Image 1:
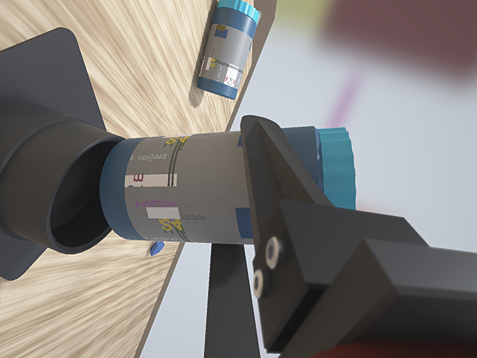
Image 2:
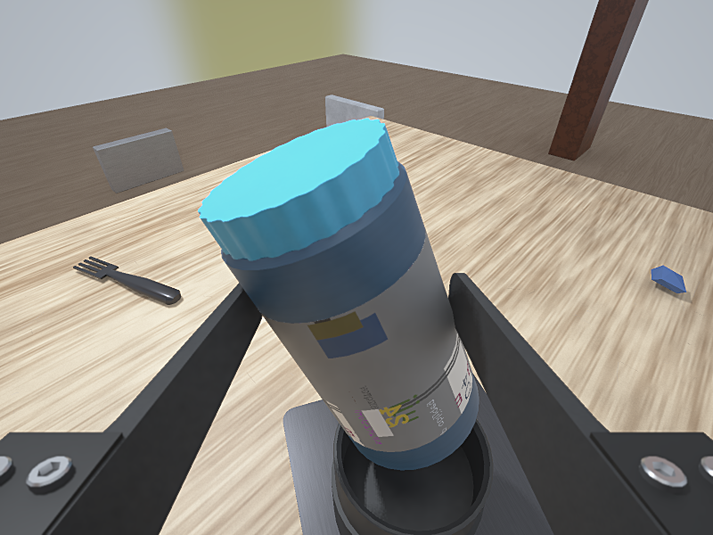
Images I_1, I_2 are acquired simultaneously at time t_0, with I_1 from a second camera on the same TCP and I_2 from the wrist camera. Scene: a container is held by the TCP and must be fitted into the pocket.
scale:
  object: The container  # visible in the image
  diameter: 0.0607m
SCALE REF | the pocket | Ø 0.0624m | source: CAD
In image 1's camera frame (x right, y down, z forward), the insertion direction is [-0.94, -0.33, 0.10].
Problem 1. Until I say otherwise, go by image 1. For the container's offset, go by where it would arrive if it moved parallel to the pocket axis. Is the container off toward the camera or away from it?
away
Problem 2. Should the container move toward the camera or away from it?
toward
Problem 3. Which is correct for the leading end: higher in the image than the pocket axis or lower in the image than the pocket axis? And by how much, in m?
higher, 0.010 m
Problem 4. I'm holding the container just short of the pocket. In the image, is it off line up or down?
up
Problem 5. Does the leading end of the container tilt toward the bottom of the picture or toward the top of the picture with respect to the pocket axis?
down
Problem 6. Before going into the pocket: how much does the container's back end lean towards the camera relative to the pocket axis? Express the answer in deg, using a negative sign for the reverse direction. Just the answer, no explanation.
13
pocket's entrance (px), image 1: [102, 195]
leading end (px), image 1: [135, 188]
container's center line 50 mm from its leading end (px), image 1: [213, 187]
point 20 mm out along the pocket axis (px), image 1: [134, 207]
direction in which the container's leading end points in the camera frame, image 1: [-0.97, 0.02, 0.23]
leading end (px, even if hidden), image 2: [410, 403]
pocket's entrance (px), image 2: [411, 446]
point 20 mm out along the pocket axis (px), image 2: [416, 422]
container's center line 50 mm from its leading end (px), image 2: [372, 327]
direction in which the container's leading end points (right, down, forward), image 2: [0.37, 0.77, 0.53]
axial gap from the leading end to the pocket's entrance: 0.011 m
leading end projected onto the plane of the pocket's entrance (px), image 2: [408, 415]
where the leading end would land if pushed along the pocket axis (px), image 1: [119, 182]
